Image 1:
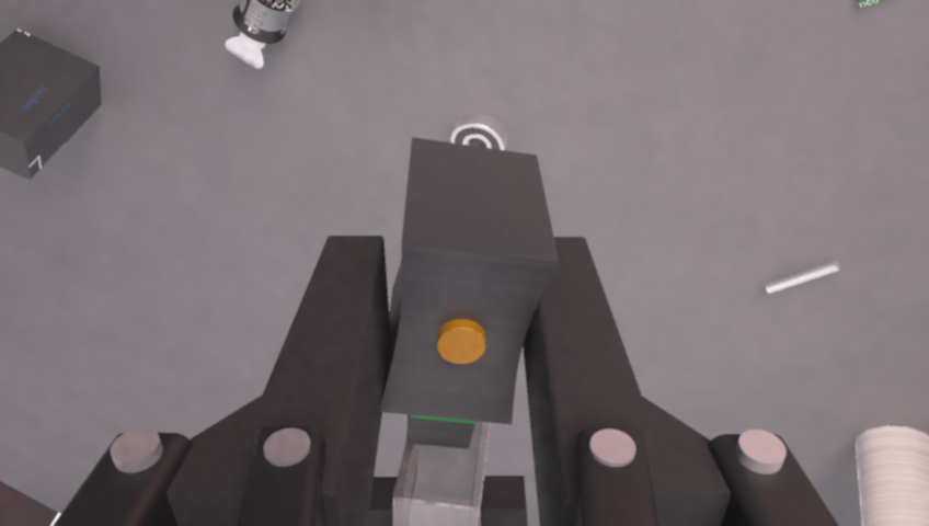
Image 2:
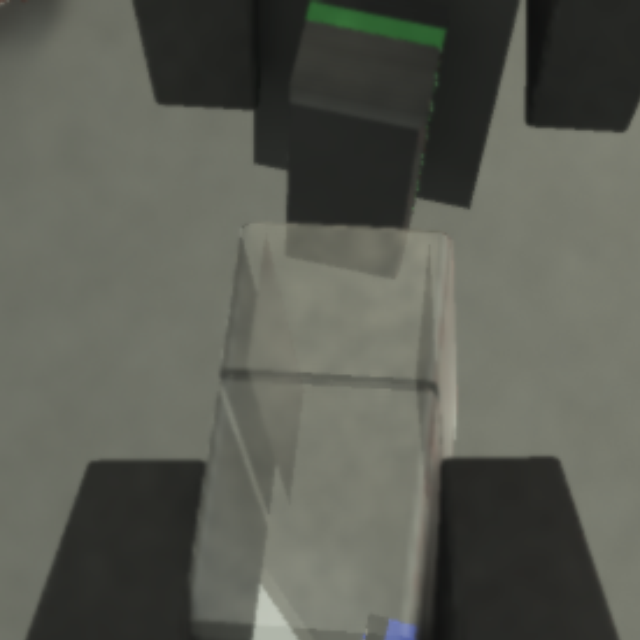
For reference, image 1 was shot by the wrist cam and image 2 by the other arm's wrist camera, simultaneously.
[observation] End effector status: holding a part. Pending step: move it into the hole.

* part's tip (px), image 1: (437,395)
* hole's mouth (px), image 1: (447,439)
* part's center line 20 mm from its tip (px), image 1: (455,308)
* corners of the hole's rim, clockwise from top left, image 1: (427,388), (485,395), (471,500), (403,491)
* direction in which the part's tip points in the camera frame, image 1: [-0.17, 0.80, 0.57]
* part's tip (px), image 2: (346,198)
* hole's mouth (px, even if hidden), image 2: (359,323)
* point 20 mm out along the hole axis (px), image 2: (384,108)
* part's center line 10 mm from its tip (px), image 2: (371,95)
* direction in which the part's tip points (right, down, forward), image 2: [-0.20, 0.93, -0.31]
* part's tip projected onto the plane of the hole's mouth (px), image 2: (331,321)
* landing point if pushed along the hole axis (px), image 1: (435,438)

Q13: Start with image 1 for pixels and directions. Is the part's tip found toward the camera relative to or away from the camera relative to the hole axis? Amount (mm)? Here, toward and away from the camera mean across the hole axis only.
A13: 0 mm

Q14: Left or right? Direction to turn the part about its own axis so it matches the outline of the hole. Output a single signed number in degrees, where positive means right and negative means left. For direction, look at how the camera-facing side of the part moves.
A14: -8

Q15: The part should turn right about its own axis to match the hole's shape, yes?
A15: no

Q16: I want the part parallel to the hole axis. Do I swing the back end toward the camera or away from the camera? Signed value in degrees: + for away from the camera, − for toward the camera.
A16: 1

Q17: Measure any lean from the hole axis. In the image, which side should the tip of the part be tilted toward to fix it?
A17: Right

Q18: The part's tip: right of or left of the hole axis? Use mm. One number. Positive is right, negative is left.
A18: -2

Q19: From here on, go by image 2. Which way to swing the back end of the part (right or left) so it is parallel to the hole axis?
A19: left
